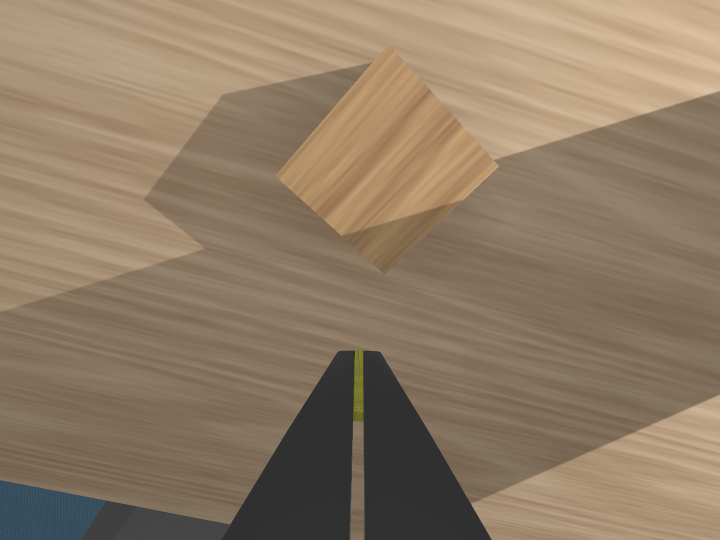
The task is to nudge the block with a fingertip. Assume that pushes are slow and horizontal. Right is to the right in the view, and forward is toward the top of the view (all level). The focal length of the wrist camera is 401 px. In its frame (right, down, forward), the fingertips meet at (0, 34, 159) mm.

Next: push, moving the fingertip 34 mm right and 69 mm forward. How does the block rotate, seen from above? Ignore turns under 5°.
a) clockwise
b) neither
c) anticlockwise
c

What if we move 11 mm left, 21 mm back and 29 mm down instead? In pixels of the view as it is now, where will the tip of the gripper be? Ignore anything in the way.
(336, 357)

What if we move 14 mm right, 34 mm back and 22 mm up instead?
(395, 465)
